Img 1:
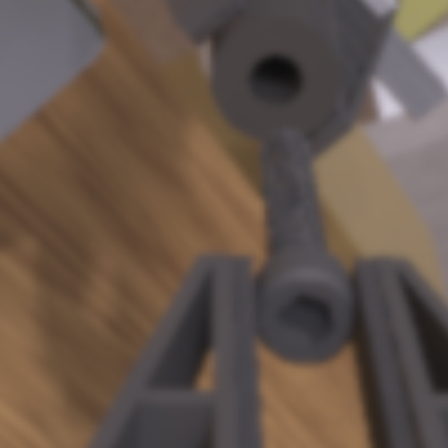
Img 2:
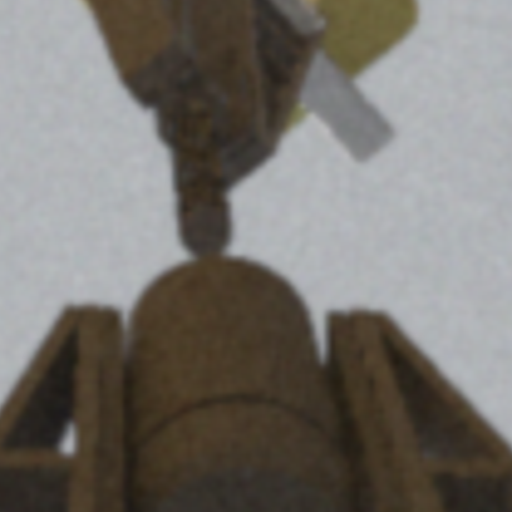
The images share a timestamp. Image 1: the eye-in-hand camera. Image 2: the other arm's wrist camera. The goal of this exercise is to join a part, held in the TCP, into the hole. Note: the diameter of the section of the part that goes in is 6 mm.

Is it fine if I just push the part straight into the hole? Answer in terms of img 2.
Yes. It's lined up and straight, so push it straight in.
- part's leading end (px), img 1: (284, 152)
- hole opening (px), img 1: (276, 80)
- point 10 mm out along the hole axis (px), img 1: (279, 110)
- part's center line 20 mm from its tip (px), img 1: (295, 235)
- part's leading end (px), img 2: (205, 233)
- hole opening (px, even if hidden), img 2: (219, 344)
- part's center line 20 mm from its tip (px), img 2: (196, 157)
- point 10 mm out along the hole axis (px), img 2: (213, 290)
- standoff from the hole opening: 22.3 mm
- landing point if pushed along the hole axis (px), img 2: (219, 344)
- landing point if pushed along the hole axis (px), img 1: (276, 80)
